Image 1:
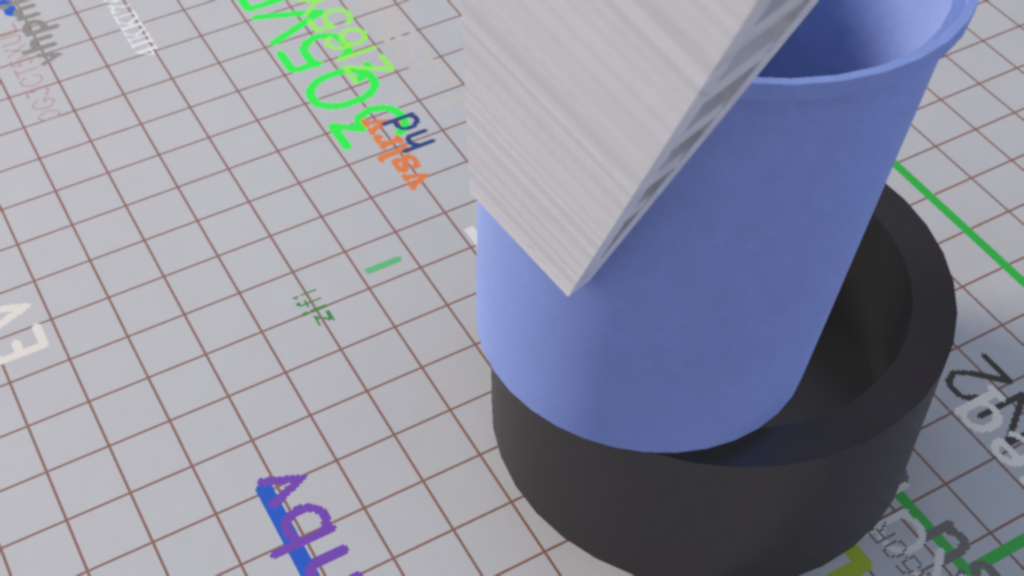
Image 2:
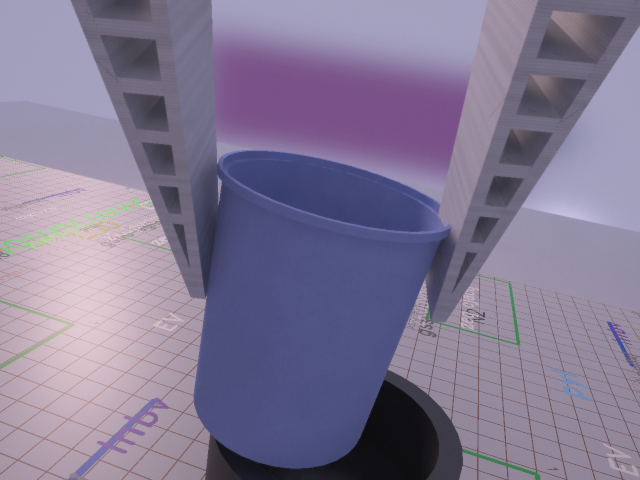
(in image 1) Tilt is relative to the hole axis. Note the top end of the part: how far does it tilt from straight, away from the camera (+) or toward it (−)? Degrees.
3.5°
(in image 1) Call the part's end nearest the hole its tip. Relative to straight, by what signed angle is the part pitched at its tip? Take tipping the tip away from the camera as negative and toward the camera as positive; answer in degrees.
+3.5°
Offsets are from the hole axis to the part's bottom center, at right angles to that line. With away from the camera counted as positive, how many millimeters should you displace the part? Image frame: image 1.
13.0 mm
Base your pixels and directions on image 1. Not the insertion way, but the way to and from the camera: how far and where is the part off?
13.0 mm too close to the camera
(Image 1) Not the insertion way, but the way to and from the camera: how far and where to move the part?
13.0 mm farther from the camera
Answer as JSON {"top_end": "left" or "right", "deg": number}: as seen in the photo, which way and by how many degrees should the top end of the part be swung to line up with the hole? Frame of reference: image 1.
{"top_end": "left", "deg": 3.6}
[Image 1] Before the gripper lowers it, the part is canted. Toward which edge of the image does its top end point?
Right
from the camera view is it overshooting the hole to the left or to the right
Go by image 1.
to the left
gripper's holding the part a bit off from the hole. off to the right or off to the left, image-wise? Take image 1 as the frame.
to the left
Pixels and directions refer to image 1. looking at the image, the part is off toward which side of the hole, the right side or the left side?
the left side
